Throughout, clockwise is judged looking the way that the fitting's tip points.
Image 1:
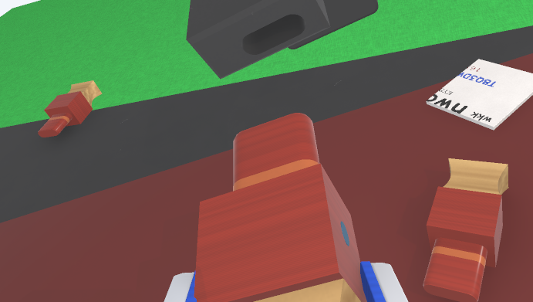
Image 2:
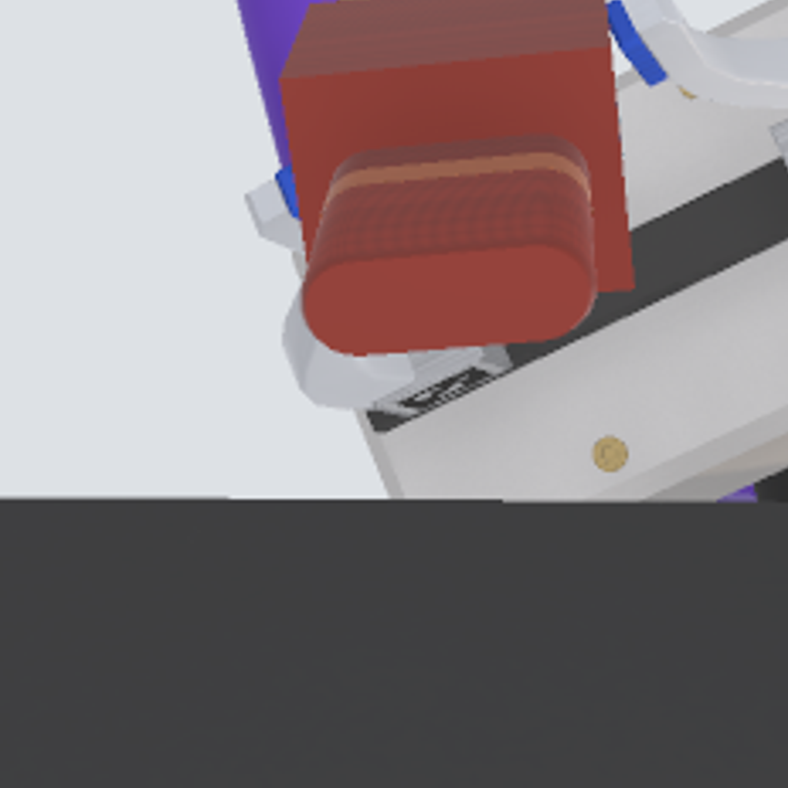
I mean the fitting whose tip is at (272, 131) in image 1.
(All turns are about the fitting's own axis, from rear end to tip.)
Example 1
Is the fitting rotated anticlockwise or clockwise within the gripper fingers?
anticlockwise
